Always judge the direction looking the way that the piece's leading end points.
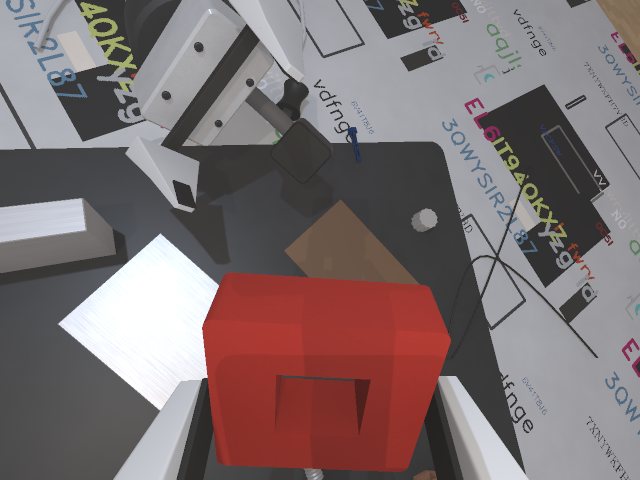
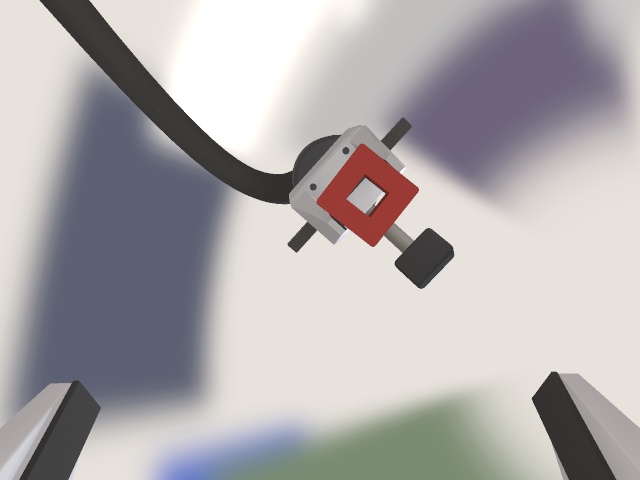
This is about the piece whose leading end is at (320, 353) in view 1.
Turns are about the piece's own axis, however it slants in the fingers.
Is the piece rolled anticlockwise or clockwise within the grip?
clockwise
